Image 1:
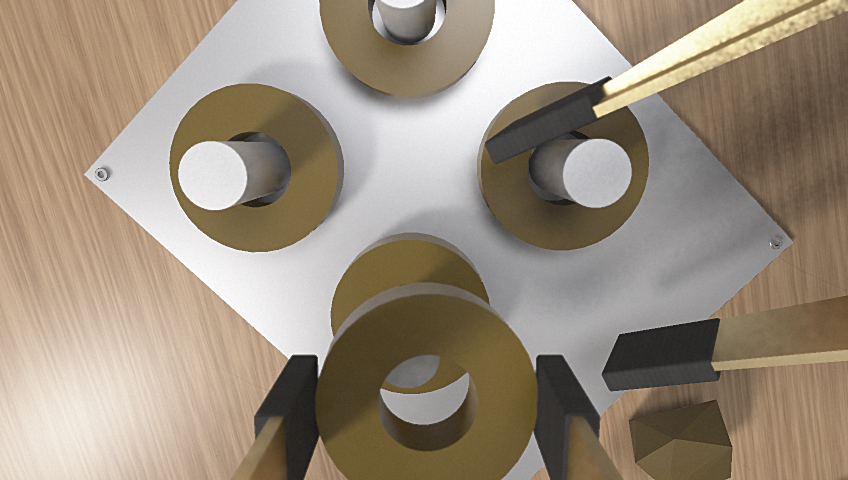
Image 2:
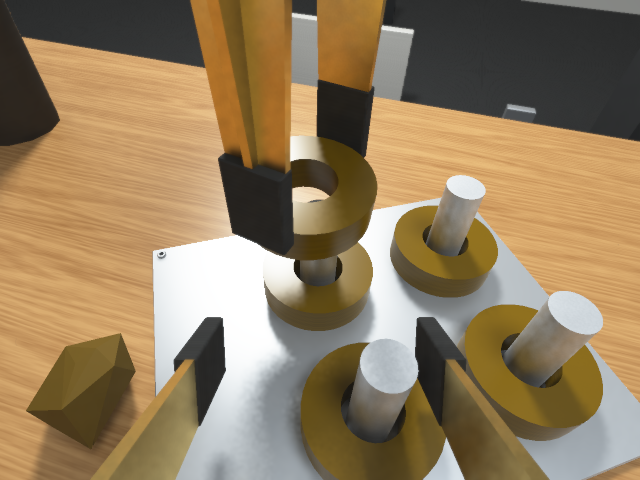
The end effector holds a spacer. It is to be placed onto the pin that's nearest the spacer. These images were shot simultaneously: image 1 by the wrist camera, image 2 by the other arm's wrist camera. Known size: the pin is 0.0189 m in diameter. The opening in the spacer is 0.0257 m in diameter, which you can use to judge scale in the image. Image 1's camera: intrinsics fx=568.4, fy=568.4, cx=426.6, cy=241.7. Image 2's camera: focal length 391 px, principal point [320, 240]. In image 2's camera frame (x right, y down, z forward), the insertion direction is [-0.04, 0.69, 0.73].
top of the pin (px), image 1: [407, 357]
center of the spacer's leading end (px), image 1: [424, 381]
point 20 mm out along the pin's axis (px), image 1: [404, 386]
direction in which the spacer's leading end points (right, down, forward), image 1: [-0.07, -0.11, 0.99]
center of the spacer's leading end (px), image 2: [305, 207]
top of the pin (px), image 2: [320, 213]
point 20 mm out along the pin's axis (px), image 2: [322, 177]
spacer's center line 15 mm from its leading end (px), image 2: [306, 181]
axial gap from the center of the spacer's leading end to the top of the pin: 5.0 mm
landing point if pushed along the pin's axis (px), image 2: [305, 215]
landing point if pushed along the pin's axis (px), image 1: [424, 374]

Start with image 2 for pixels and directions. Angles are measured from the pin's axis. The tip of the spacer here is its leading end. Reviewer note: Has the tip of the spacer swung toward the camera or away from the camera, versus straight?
The tip has swung 5.0° away from the camera.

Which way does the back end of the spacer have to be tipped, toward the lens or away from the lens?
Away from the lens

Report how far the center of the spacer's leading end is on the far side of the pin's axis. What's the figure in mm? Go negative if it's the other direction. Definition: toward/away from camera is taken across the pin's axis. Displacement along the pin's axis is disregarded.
-2.1

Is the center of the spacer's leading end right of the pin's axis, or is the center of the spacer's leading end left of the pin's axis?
left

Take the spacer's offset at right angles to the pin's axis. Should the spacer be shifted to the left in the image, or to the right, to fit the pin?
It should be shifted to the right.

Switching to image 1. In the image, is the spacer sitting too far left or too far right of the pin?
Right

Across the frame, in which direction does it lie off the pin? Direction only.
right
